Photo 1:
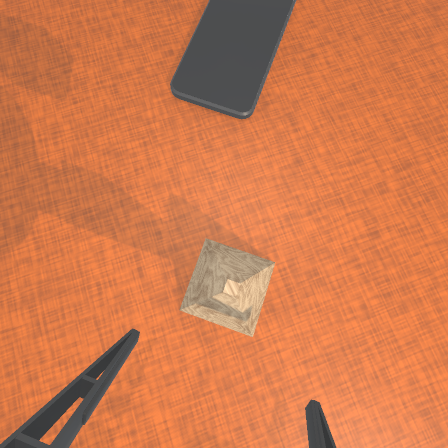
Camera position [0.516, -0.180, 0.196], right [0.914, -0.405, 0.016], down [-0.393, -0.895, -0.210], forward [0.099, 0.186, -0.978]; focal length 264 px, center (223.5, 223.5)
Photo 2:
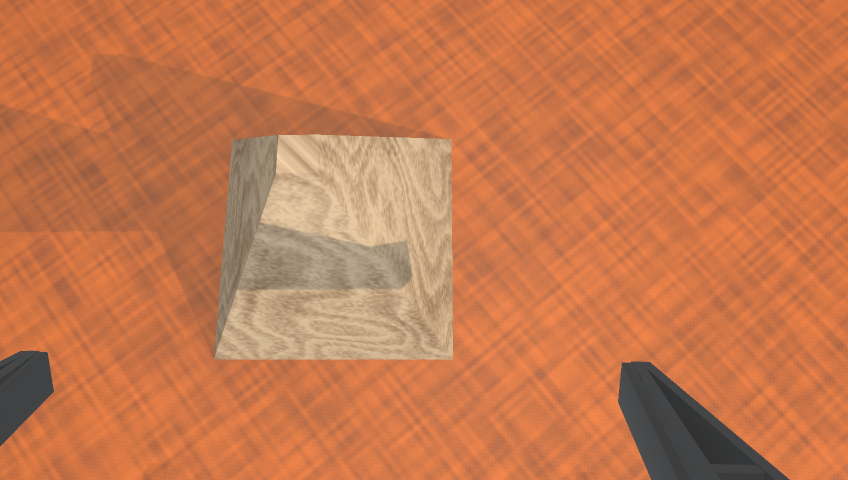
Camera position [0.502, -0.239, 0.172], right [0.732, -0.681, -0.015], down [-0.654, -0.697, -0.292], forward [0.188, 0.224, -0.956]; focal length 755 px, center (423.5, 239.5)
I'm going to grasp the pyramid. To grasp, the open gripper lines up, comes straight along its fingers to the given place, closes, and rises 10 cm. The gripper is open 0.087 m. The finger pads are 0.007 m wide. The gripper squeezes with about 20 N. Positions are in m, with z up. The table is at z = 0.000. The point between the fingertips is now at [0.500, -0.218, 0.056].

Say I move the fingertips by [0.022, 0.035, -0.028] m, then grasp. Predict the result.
It's held firmly, and lifts cleanly.

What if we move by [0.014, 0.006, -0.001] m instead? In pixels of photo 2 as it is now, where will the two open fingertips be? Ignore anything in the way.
[106, 285] and [651, 294]

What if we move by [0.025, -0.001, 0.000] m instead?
[185, 265] and [733, 274]

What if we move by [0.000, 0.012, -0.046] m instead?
[123, 356] and [527, 363]
